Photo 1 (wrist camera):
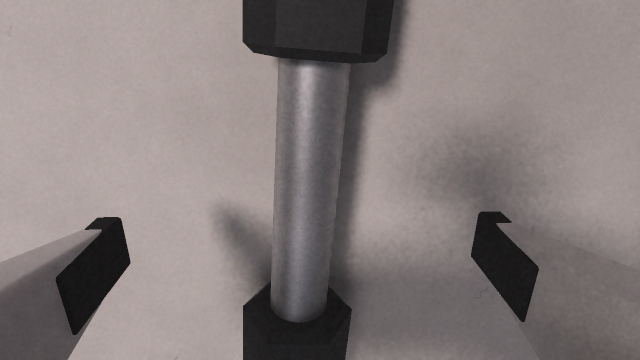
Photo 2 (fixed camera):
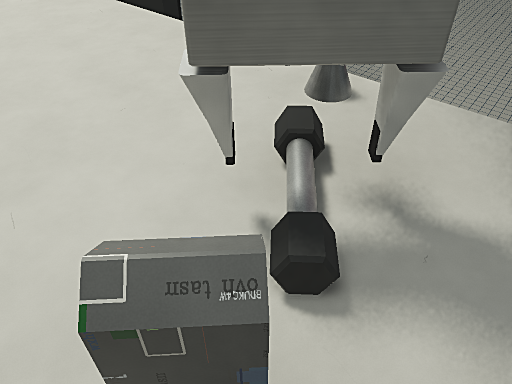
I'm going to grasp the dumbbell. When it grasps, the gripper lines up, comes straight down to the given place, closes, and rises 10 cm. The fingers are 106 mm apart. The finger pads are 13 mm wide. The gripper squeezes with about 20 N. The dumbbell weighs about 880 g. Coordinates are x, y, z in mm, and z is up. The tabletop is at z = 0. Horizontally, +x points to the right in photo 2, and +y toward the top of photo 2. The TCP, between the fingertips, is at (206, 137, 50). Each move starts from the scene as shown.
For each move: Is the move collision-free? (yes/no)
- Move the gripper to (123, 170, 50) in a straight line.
yes
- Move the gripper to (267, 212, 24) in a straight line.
no
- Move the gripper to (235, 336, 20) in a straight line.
yes
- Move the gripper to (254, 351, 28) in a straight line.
yes
